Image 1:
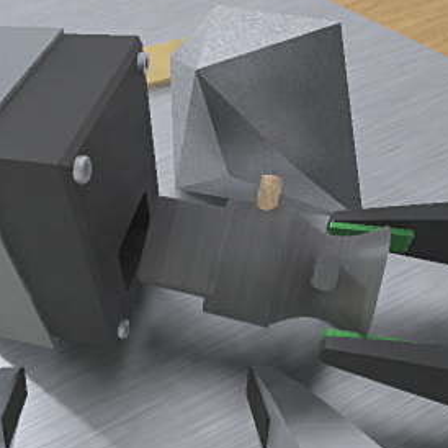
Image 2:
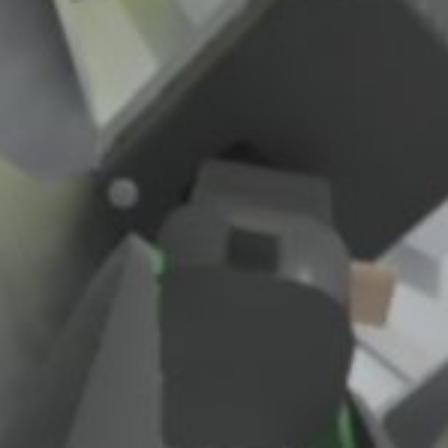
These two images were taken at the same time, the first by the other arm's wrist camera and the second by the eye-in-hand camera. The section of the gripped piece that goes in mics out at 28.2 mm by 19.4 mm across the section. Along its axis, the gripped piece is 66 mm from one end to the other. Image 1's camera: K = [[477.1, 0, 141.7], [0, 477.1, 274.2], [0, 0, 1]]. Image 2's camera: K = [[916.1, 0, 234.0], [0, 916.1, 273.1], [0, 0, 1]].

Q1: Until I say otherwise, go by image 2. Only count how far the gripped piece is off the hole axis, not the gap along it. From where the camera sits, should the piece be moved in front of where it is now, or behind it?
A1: behind

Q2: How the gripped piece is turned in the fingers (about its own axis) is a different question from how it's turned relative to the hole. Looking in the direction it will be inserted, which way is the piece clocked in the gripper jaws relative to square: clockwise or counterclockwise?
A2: Counterclockwise

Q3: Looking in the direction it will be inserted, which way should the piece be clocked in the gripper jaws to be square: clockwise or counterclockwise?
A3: Clockwise

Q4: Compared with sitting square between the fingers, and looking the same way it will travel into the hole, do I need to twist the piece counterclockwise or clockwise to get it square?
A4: clockwise

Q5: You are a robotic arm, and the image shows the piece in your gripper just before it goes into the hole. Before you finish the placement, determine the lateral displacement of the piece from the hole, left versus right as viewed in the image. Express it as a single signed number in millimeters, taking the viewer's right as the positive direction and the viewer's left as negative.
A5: +1.1 mm

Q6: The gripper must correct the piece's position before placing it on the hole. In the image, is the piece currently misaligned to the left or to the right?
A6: To the right

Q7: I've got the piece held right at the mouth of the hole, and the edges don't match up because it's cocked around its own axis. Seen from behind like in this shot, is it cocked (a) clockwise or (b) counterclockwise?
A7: b

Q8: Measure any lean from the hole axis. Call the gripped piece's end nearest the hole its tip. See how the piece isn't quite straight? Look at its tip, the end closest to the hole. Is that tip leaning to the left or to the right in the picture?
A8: Right

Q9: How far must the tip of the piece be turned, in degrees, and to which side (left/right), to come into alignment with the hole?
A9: 4 degrees, left
